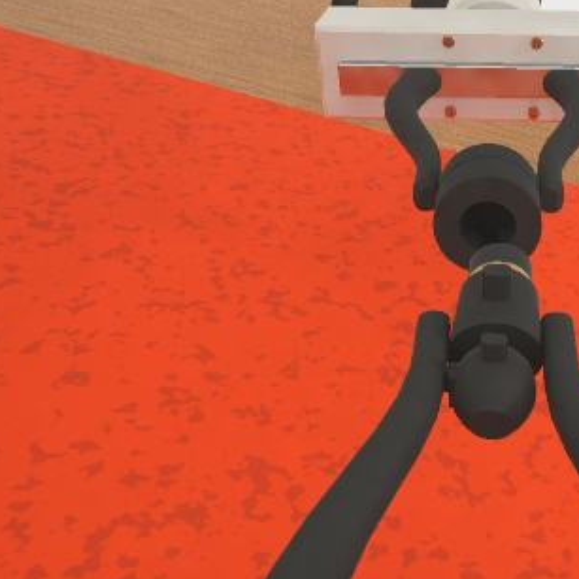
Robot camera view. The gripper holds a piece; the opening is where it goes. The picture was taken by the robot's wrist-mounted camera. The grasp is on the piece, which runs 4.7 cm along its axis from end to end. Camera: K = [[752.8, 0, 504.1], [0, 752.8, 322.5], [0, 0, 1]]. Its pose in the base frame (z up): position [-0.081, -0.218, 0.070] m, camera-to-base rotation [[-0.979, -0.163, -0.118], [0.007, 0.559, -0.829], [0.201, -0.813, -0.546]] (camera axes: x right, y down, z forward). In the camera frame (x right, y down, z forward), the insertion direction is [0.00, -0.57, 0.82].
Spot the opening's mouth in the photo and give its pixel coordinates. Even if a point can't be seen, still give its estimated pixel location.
[487, 227]

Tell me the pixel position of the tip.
[500, 266]

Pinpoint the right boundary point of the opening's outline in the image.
[516, 228]

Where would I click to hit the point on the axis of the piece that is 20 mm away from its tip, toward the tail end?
[497, 325]

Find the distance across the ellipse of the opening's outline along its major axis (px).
57

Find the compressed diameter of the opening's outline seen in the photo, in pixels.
51

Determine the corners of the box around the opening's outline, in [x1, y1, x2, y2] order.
[458, 201, 516, 252]

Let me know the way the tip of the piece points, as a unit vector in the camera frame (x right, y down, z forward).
[0.03, -0.70, 0.72]

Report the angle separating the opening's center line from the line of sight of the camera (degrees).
28

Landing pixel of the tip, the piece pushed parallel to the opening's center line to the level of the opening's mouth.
[500, 222]

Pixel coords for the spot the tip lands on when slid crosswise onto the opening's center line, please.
[486, 271]

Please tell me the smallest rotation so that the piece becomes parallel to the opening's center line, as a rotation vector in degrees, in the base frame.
[9, 0, 0]

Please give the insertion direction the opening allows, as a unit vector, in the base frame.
[0.00, -1.00, 0.02]

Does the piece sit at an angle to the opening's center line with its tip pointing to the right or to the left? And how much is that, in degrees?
2 degrees right

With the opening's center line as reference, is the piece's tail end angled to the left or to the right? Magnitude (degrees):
2 degrees left

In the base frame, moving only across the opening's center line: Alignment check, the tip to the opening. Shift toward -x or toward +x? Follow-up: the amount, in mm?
3.1 mm +x

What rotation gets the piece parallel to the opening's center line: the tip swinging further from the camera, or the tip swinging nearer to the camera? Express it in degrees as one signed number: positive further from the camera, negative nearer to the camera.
9

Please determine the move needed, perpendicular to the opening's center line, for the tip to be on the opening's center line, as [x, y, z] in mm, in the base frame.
[3.1, 0.0, -2.0]

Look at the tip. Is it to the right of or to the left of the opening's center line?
right
